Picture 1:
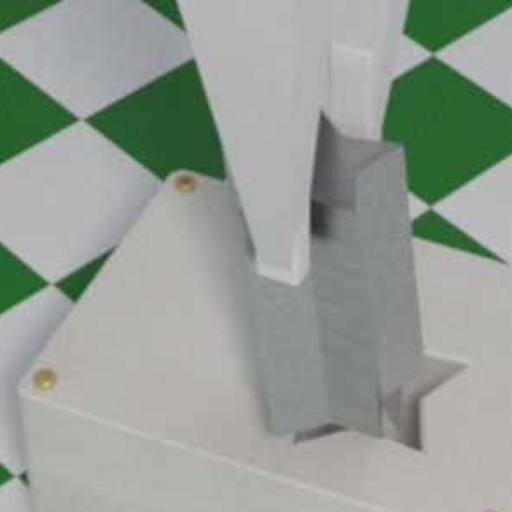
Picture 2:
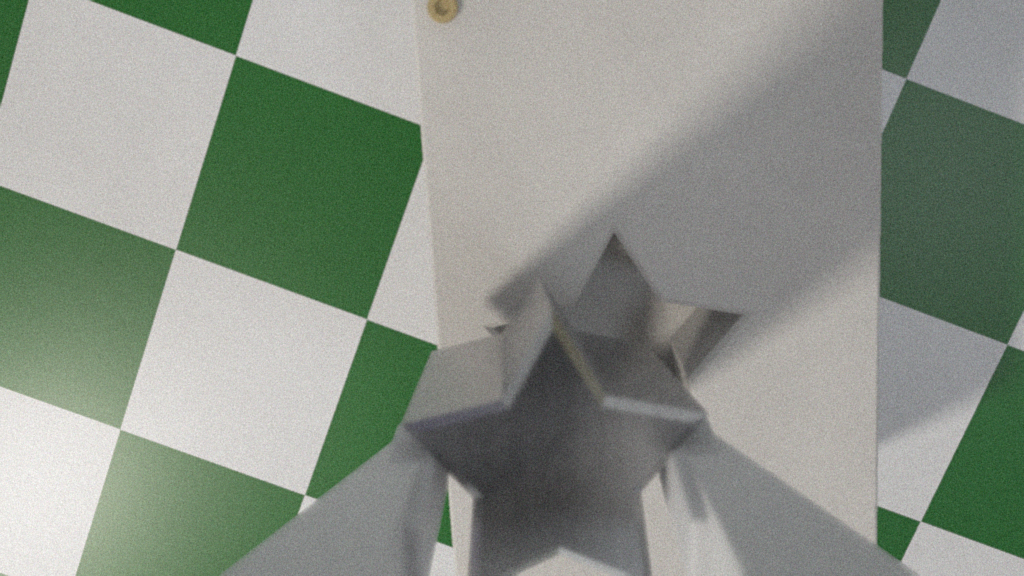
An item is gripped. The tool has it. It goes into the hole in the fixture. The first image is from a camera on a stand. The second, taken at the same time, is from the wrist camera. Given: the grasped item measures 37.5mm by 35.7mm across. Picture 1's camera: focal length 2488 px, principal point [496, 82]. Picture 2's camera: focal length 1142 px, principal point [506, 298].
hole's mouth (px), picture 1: [364, 379]
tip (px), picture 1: [337, 392]
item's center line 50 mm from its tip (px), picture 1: [314, 212]
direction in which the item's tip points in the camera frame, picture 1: [0.06, 0.81, 0.58]
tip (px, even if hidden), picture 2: [539, 380]
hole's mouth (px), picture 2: [619, 361]
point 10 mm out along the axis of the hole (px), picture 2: [623, 376]
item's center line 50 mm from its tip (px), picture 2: [551, 444]
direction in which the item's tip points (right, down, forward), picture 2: [0.00, -0.10, 1.00]
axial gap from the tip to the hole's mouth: 10 mm
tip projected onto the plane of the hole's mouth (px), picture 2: [539, 364]
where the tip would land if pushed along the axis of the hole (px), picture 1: [337, 424]

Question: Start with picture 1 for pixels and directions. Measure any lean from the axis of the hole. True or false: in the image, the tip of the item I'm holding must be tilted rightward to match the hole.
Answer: False

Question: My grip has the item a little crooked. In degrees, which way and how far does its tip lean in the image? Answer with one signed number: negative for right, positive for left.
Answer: -5°

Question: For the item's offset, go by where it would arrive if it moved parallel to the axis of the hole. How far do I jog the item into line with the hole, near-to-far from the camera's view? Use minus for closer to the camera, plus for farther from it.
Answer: +14 mm

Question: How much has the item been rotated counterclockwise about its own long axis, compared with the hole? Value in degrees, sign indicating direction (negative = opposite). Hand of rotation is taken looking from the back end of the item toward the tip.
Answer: -1

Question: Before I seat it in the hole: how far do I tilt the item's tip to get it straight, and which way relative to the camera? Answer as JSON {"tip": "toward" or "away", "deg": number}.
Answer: {"tip": "away", "deg": 5}

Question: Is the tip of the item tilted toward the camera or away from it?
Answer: toward
